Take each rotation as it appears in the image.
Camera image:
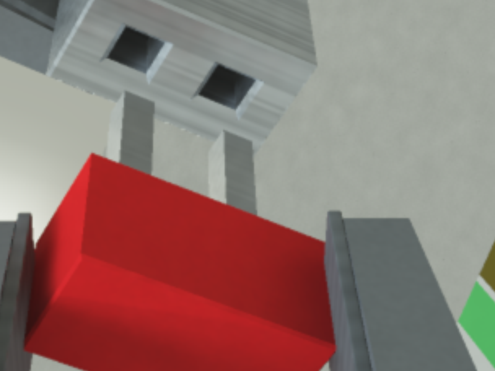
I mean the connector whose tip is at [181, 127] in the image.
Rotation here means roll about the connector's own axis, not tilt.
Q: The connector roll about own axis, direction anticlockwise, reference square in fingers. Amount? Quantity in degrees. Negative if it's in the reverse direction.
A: -27.0
